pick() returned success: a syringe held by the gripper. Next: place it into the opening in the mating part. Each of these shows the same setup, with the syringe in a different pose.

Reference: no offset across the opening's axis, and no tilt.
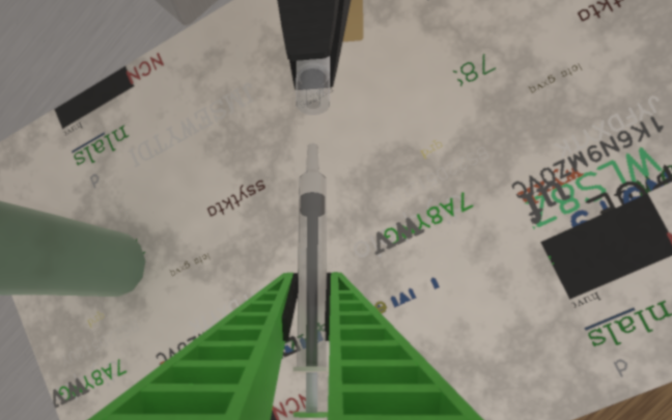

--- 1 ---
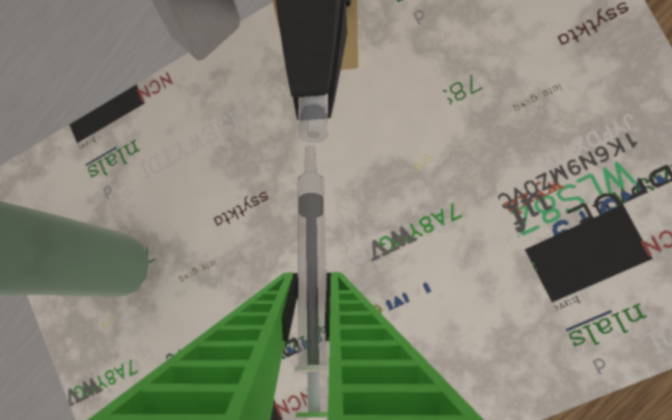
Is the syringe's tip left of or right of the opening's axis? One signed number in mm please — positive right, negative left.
-1.2

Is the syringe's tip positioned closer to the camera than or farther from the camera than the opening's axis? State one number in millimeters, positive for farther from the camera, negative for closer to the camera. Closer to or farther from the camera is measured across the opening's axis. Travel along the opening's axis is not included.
-23.8

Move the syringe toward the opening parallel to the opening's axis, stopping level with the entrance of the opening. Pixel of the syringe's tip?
(310, 100)

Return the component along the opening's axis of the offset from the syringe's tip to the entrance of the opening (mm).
21.6 mm

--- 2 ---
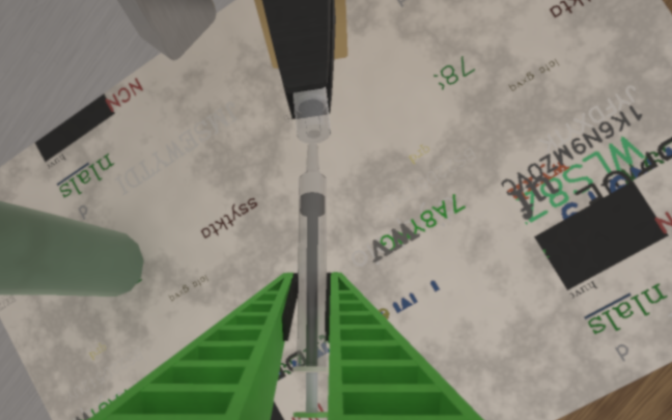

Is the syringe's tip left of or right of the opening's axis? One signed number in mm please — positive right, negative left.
-1.0

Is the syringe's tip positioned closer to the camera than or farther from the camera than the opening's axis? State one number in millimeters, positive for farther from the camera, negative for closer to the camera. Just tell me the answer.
-3.8

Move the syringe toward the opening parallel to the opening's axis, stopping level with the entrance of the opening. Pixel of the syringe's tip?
(311, 129)

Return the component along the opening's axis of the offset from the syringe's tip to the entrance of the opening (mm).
7.6 mm

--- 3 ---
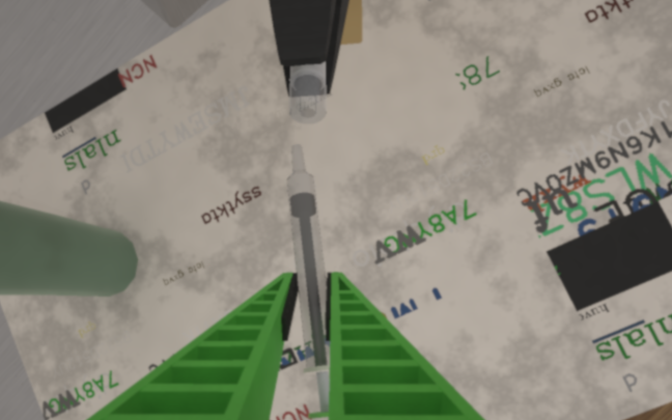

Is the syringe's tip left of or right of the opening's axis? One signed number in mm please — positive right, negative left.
-4.2

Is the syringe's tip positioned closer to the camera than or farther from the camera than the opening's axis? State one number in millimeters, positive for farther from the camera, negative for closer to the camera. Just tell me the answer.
+10.1

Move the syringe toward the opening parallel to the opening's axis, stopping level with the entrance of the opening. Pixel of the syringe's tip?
(296, 129)

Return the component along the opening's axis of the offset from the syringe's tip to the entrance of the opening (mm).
8.0 mm

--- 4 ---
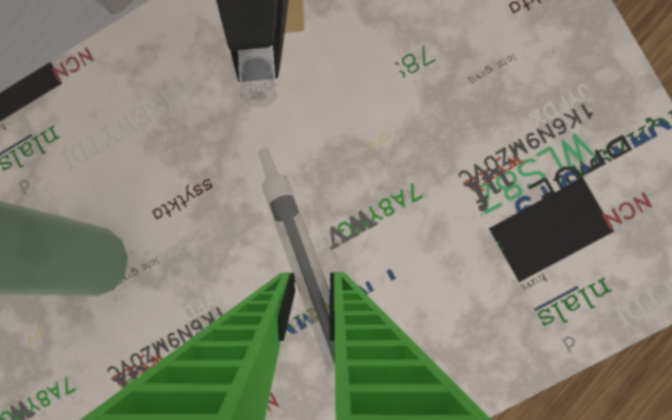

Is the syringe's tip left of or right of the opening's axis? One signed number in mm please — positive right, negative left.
+0.4

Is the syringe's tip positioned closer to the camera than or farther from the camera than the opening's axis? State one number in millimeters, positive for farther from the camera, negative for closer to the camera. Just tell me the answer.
+5.1

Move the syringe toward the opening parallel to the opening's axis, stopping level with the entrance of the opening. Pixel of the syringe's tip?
(260, 104)

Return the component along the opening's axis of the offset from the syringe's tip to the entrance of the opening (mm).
20.3 mm

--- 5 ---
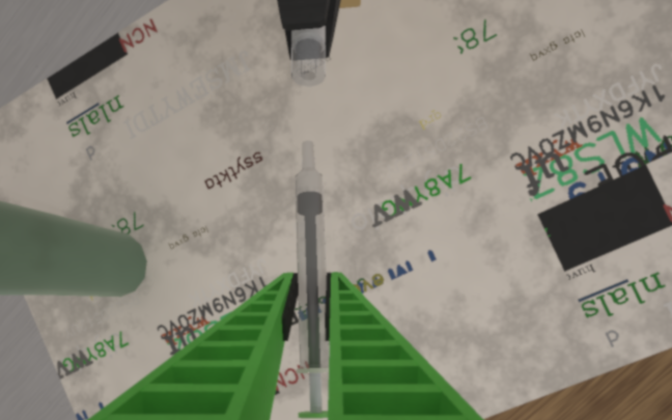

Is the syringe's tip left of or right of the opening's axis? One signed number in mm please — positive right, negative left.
-0.2

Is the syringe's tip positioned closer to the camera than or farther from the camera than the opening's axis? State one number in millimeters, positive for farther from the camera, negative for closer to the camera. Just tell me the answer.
-1.2

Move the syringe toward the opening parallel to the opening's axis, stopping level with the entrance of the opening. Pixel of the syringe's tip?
(308, 73)

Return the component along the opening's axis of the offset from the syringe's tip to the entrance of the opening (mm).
29.7 mm

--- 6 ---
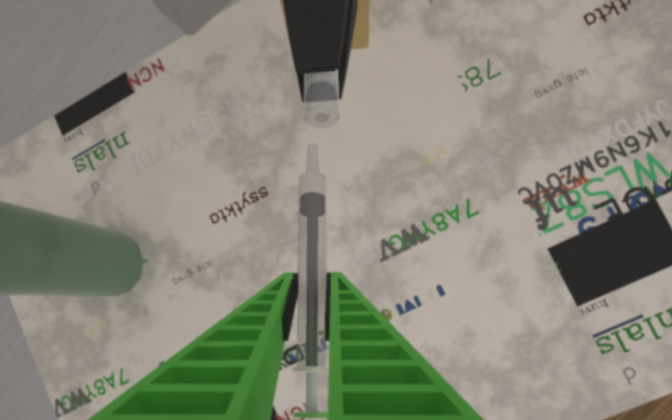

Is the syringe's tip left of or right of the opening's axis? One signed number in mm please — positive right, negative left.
-3.5

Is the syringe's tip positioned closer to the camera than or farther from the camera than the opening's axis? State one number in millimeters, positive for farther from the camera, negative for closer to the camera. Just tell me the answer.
+2.2

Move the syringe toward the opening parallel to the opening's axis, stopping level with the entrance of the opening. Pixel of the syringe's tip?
(312, 121)

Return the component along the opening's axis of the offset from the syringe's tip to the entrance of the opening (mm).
11.0 mm

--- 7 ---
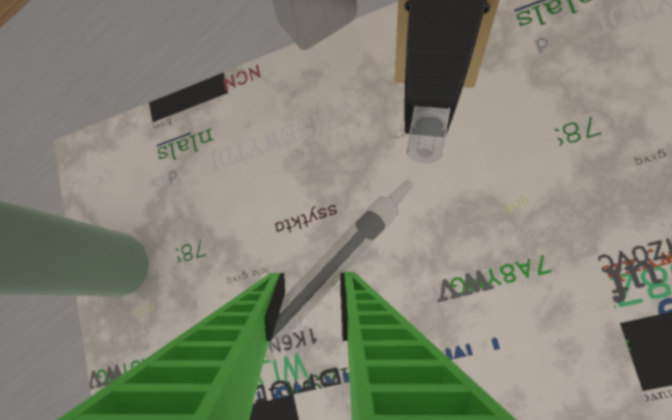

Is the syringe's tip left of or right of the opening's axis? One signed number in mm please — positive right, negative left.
-3.9

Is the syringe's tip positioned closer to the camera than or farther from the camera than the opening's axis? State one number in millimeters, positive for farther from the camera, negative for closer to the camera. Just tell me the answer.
+9.3

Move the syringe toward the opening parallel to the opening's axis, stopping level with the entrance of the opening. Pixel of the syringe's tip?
(412, 165)

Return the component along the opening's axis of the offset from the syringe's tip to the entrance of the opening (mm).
8.4 mm
